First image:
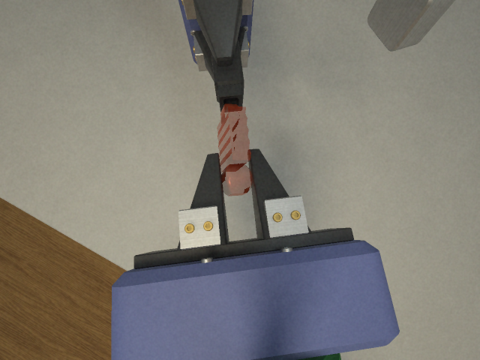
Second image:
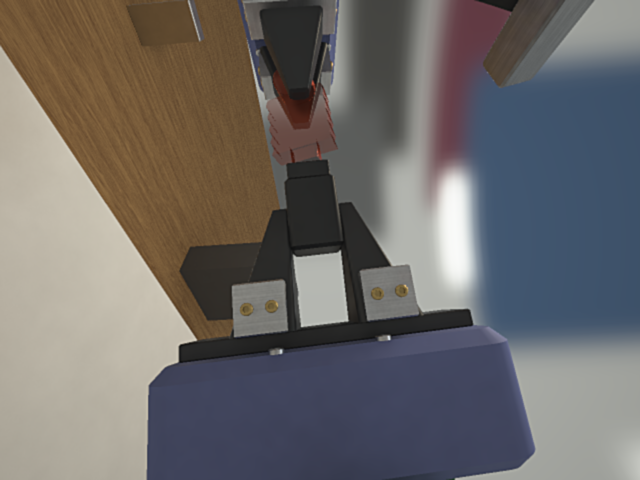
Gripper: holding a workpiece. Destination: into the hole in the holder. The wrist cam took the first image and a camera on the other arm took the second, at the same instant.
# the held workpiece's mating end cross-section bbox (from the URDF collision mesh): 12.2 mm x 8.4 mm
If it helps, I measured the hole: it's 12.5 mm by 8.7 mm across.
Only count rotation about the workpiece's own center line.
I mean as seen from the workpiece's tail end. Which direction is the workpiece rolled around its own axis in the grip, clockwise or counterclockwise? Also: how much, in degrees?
clockwise, 16 deg

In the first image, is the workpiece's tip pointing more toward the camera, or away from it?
away

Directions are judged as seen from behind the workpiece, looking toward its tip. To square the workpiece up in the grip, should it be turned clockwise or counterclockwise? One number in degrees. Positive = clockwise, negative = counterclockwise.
-16
